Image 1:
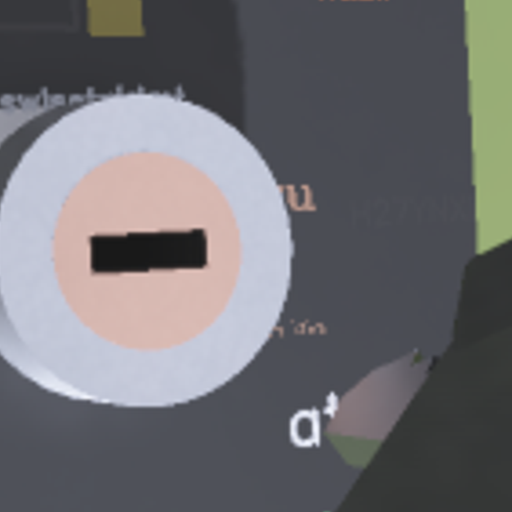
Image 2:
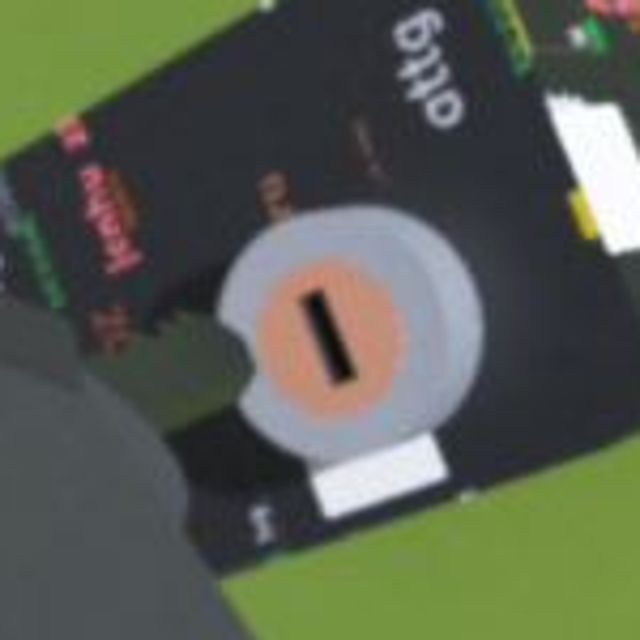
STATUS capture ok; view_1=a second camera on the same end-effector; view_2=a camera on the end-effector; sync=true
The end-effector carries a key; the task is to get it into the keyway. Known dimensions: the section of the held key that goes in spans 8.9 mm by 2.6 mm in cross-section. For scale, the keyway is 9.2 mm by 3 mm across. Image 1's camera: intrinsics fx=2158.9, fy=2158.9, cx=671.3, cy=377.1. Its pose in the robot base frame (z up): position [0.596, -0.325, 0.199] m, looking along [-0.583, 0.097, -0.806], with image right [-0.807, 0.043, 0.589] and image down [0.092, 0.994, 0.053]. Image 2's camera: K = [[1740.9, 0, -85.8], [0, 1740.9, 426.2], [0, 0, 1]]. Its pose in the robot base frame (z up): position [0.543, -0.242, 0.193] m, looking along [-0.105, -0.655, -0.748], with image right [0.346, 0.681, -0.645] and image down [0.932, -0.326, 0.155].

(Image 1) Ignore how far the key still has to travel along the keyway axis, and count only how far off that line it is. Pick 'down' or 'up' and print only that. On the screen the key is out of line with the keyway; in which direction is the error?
down
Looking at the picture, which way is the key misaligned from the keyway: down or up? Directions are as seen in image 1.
Down
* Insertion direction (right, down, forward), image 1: [-0.59, -0.05, 0.81]
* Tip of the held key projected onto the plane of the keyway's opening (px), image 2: (412, 298)
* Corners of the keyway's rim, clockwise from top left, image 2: (296, 298), (322, 286), (359, 378), (332, 388)
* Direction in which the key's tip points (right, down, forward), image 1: [-0.52, -0.03, 0.85]
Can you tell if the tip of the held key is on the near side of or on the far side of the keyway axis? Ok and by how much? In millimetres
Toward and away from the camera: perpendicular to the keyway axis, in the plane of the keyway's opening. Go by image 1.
Far side, 1.6 mm
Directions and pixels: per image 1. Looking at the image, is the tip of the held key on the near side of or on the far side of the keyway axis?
Far side
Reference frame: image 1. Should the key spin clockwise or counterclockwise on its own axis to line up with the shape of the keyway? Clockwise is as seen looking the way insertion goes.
Clockwise
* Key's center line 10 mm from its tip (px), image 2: (153, 370)
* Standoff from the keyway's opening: 33.1 mm
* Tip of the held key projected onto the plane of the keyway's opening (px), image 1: (160, 373)
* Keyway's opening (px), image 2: (327, 337)
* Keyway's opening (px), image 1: (149, 251)
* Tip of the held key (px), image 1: (369, 400)
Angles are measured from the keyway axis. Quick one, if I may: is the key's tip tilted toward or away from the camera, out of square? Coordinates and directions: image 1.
Away
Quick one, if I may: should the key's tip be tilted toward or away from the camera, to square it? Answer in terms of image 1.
Toward
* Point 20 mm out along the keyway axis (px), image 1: (265, 253)
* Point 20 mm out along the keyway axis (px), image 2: (217, 365)
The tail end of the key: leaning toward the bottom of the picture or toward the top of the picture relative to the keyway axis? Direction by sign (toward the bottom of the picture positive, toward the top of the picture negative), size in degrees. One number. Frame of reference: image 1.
-1
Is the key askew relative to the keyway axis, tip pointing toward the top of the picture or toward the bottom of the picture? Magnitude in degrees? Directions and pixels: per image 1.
Down, 1°
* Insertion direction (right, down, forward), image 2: [0.65, -0.16, 0.75]
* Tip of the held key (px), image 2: (223, 341)
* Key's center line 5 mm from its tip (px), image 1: (401, 403)
